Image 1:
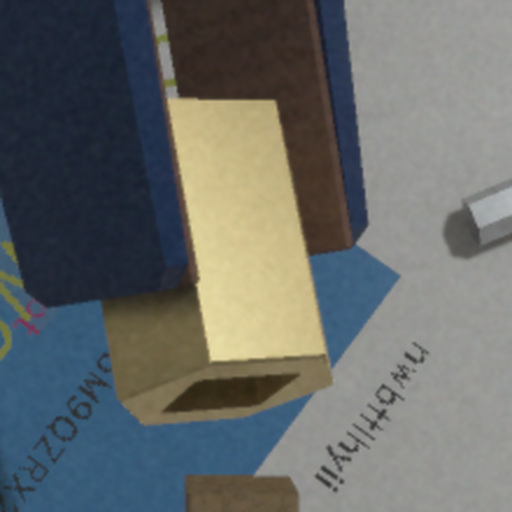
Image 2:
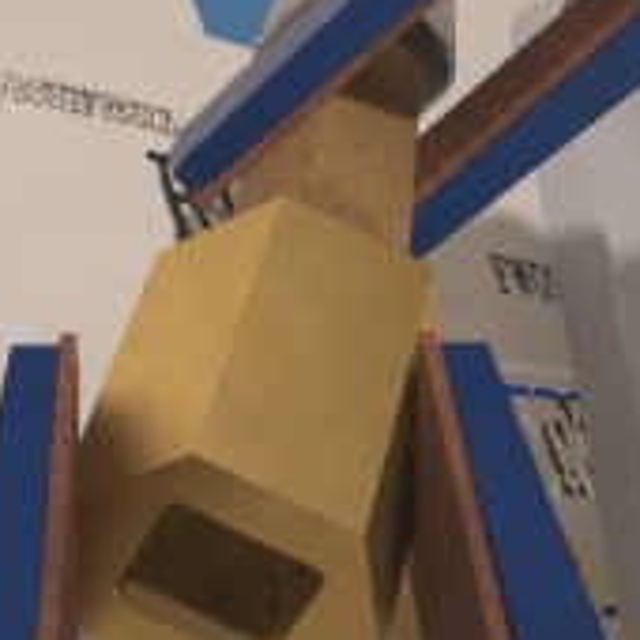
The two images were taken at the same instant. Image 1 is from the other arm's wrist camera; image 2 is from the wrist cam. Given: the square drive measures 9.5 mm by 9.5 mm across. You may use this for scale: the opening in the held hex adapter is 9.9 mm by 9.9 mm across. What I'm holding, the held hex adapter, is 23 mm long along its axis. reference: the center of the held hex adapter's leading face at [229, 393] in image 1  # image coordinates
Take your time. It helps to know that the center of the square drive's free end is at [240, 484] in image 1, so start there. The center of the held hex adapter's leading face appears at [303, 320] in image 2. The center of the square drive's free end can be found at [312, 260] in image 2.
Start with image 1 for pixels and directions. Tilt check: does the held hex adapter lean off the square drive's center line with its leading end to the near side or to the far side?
near side
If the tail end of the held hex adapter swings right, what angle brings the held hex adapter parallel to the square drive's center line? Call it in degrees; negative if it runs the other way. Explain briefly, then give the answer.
Leading end at [229, 393]
20 mm back along its center line: [190, 181]
If it were straight, that would be at [234, 158]
The difference has a component of 45.2 px left
At about 11.46 px/mm, that's 45.2 / 11.46 = 3.9 mm
Its tail end leans asin(3.9 / 20) = 11° that way, so its leading end points right
=> 11
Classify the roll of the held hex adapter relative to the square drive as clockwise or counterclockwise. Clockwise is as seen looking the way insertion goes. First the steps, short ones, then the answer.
Across its leading end, its midline runs from [124, 401] to [327, 386]
Matched to the square drive, that would run from [119, 412] to [338, 375]
So it's rolled about 20° counterclockwise
=> counterclockwise
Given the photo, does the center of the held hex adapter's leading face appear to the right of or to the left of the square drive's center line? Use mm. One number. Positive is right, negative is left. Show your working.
Leading end at [229, 393], square drive at [240, 484]
Gap along the axis ≈ 7.8 mm
Pushed straight on, it lands at [227, 482]
Its miss has a component of 12.9 px left
Scale that way ≈ 11.38 px/mm
Offset = 12.9 / 11.38 = 1.1 mm
=> -1.1
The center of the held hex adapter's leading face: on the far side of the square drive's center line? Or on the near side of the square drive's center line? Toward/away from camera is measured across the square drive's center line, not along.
far side
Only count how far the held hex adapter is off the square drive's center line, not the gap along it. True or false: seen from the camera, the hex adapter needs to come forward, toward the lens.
True
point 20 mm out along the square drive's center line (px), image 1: [245, 252]
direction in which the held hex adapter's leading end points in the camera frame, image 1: [0.17, 0.97, -0.18]
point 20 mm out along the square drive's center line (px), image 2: [292, 361]
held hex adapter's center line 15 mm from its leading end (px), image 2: [250, 484]
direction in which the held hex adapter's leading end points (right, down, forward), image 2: [0.25, -0.59, 0.77]
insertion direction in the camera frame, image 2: [0.12, -0.25, 0.96]
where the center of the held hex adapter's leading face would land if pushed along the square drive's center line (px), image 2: [310, 282]
